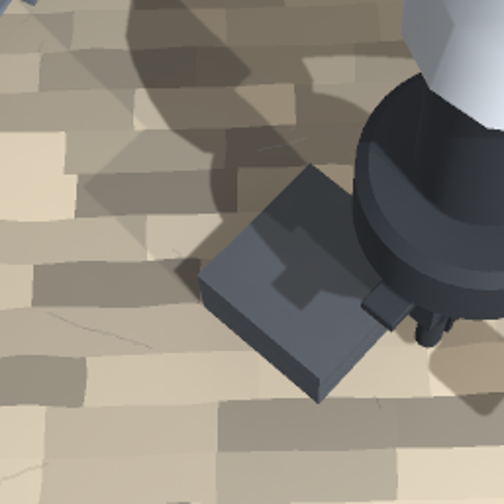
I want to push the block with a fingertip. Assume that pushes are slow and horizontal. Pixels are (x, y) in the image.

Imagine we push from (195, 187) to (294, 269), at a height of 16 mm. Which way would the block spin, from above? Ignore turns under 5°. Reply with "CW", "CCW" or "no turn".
no turn
